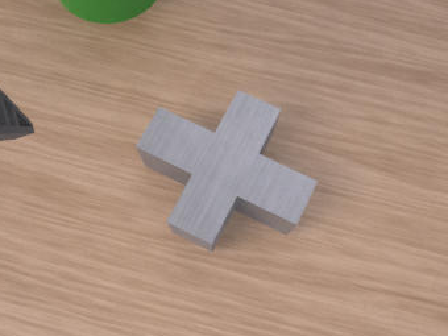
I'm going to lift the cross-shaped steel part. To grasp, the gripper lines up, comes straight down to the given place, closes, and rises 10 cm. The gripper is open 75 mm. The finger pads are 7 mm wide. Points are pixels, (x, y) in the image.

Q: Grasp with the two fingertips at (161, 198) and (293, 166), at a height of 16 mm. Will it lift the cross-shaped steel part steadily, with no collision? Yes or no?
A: Yes
